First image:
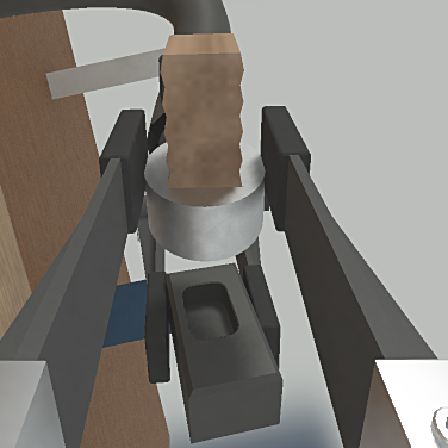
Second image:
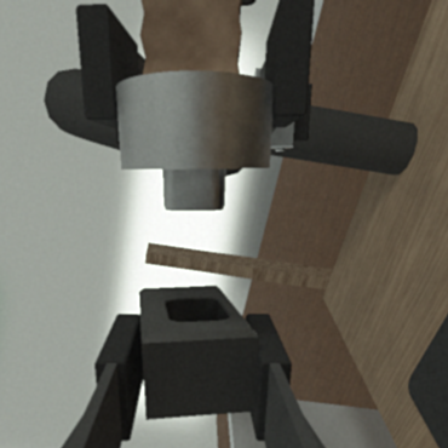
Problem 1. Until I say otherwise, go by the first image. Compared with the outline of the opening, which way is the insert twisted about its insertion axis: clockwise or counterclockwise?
It's twisted clockwise.

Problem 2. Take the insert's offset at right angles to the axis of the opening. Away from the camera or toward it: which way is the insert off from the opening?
away

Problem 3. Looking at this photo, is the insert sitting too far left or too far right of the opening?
It's sitting too far left.

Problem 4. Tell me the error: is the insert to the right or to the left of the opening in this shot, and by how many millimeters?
To the left, 1 millimeter
